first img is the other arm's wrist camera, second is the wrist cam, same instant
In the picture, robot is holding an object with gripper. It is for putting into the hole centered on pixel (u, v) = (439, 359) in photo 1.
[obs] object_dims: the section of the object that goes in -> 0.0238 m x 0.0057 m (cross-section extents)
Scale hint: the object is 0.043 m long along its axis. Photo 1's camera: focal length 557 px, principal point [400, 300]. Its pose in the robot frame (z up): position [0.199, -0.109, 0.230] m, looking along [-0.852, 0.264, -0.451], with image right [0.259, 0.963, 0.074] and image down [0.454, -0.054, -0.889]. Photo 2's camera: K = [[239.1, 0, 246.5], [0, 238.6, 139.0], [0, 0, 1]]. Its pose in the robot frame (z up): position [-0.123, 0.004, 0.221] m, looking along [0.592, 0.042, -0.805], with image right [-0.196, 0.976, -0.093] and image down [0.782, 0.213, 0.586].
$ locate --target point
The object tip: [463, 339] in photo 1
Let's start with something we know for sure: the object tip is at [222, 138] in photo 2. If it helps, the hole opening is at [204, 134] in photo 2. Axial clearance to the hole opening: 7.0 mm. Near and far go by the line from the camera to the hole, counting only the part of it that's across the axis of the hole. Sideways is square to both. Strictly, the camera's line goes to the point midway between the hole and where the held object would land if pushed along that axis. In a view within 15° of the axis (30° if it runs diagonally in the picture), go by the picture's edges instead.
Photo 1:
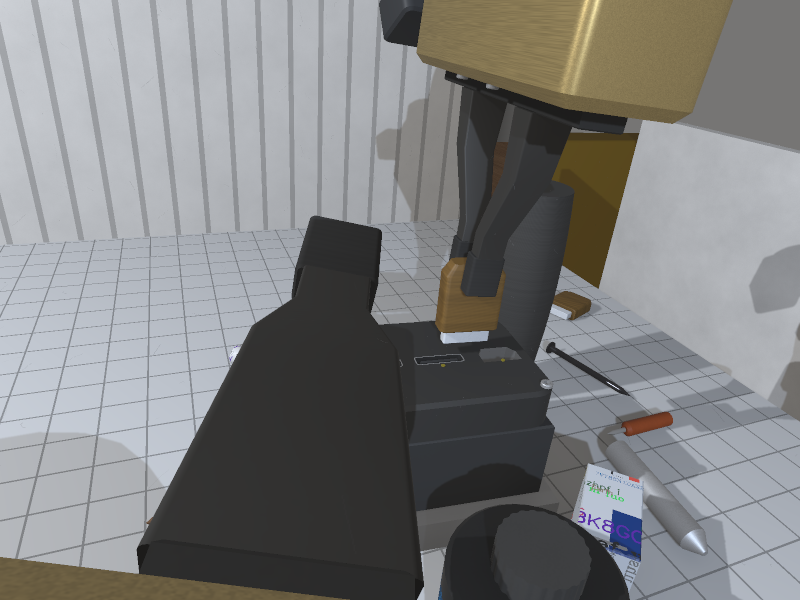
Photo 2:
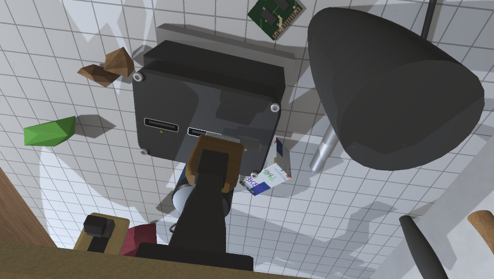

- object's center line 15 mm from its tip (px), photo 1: [467, 313]
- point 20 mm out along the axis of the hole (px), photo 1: [443, 324]
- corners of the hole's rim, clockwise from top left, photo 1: [414, 357], [459, 354], [464, 360], [417, 364]
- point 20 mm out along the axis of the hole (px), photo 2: [197, 151]
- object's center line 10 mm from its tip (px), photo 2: [220, 147]
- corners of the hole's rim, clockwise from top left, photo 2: [188, 127], [221, 134], [220, 141], [188, 134]
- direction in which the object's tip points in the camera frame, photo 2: [0.09, -0.59, 0.80]
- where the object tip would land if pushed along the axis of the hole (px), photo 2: [224, 132]
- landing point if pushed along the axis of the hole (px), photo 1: [462, 351]
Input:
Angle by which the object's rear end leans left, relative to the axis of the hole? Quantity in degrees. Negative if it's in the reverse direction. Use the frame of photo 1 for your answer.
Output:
0.0
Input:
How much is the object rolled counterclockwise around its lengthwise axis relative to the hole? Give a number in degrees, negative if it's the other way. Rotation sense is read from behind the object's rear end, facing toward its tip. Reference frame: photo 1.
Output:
-1.5
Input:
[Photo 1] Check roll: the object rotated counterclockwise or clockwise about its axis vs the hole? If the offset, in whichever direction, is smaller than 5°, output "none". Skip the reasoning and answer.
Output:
none
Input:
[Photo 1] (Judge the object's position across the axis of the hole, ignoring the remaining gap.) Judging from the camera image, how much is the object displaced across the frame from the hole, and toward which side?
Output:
11 mm toward the right
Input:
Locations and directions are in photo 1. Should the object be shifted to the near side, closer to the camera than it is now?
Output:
Yes
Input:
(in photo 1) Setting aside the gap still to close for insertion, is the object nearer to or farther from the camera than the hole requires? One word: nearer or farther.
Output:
farther
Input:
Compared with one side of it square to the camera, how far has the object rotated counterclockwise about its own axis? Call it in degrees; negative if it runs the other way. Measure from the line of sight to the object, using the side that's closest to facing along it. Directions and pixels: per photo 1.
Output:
+23.7
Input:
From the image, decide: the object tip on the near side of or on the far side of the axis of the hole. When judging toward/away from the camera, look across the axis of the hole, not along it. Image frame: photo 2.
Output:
near side
